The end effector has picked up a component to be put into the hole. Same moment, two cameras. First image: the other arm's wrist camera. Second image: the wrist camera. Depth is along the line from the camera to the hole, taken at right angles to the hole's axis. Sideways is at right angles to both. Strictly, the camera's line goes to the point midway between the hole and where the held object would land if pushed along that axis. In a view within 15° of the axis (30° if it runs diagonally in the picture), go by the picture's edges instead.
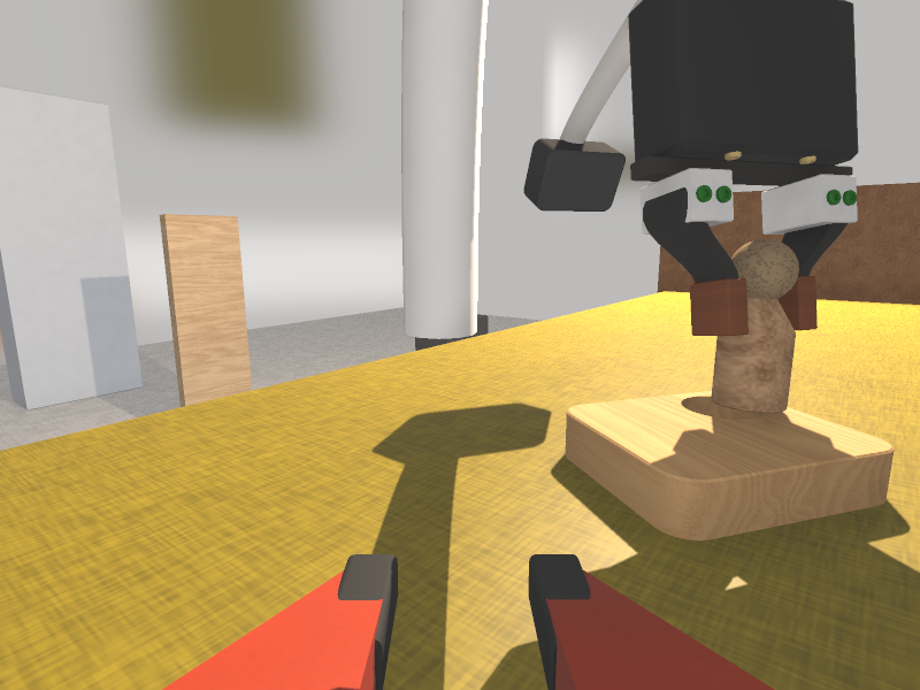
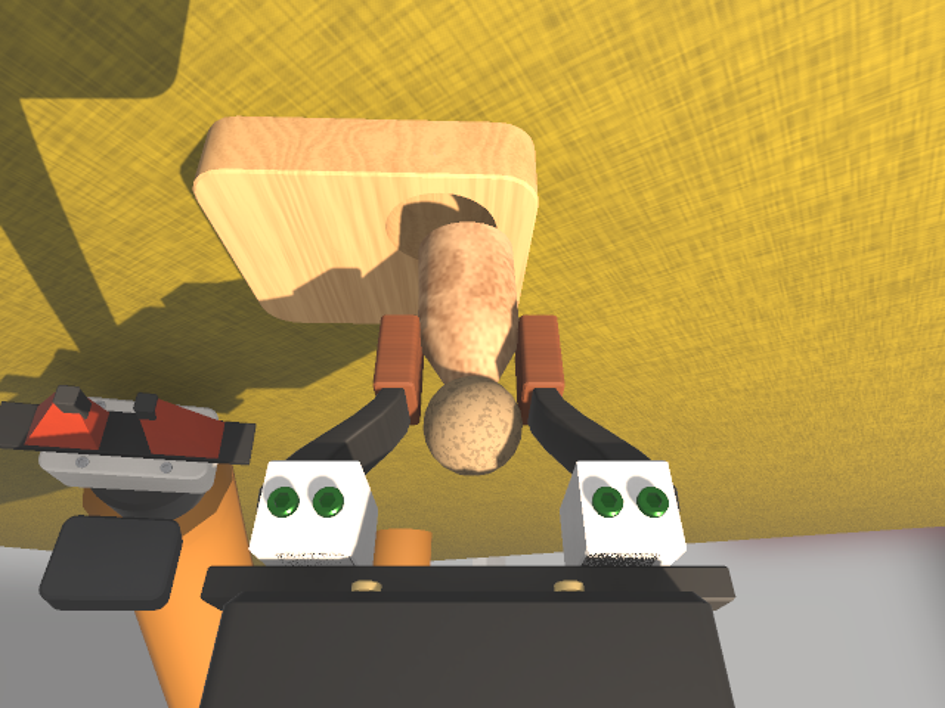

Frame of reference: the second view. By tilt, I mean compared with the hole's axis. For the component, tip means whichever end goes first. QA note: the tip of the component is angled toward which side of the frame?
Left
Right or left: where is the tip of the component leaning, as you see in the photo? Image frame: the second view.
left
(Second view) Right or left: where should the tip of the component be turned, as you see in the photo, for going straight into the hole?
right
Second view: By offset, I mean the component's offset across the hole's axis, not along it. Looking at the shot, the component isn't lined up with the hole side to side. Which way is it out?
Right
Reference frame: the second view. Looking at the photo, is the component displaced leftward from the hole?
No
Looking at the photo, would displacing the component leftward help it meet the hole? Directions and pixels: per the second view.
Yes
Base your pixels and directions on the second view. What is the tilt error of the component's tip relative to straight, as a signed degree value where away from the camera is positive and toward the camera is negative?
+2°
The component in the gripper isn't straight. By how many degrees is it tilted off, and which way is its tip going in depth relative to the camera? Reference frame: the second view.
2°, tip away from the camera
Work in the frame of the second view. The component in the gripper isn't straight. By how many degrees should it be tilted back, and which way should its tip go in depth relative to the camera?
2°, tip toward the camera
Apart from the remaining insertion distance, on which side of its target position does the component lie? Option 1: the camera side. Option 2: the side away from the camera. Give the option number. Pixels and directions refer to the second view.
2
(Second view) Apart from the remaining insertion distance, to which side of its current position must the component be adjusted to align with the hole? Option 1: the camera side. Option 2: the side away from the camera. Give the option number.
1
